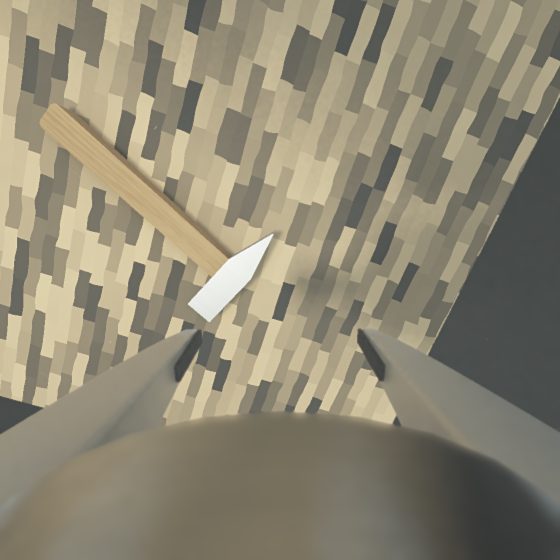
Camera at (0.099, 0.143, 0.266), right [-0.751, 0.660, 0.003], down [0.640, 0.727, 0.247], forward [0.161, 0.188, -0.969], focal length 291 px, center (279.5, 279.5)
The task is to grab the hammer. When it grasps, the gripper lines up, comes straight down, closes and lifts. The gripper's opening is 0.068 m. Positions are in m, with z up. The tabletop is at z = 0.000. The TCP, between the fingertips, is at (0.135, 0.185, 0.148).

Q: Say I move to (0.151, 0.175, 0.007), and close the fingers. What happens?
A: A finger hits the hammer on the way in.
